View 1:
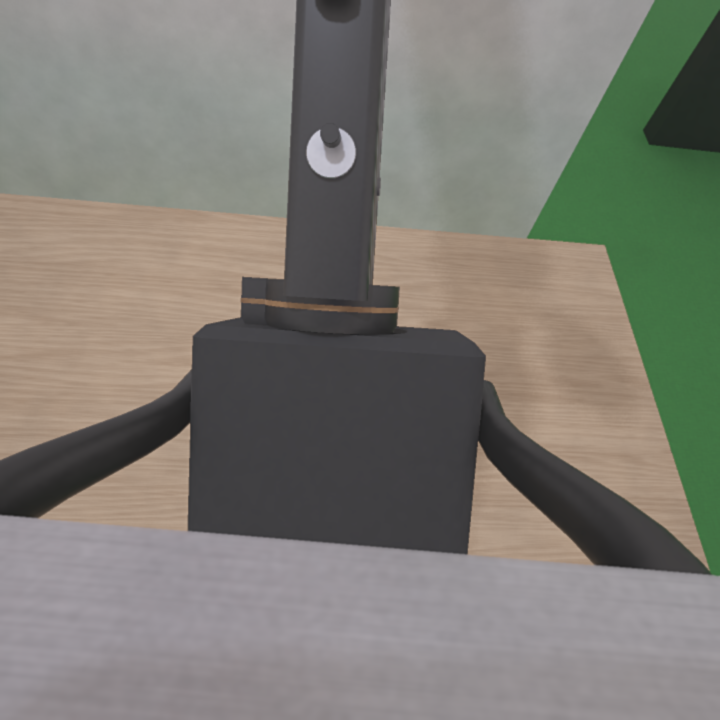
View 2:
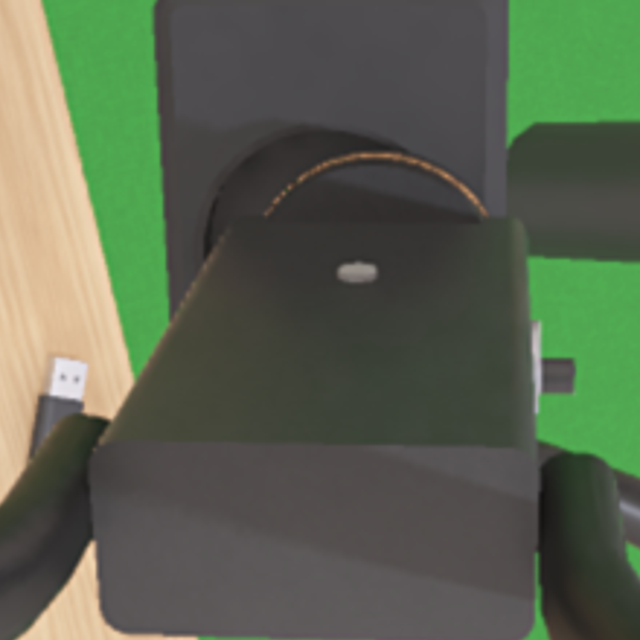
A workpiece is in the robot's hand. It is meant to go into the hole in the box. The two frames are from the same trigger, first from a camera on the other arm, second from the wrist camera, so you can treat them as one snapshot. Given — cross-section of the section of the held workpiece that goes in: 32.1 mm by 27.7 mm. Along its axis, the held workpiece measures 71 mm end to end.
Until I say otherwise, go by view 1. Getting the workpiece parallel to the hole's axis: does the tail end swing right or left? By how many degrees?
0°

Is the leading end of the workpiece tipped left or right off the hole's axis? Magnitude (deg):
0°

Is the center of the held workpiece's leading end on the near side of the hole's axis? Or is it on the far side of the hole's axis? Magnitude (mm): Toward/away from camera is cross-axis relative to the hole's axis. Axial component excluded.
Near side, 6 mm

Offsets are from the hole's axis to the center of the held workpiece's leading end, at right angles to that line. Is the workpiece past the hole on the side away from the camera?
No

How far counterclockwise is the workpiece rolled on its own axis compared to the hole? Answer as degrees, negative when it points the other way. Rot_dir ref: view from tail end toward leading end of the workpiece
0

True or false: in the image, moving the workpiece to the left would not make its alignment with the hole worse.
False

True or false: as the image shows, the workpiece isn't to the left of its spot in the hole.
False
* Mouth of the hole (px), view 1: (339, 327)
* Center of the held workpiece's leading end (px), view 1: (330, 327)
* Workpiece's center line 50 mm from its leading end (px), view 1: (344, 76)
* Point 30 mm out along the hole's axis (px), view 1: (347, 186)
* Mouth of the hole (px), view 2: (326, 257)
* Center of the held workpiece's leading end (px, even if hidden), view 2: (379, 269)
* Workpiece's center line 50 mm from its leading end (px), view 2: (339, 437)
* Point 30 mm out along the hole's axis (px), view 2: (296, 342)
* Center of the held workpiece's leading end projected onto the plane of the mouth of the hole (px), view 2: (380, 269)
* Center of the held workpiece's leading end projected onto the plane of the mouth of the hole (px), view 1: (330, 328)
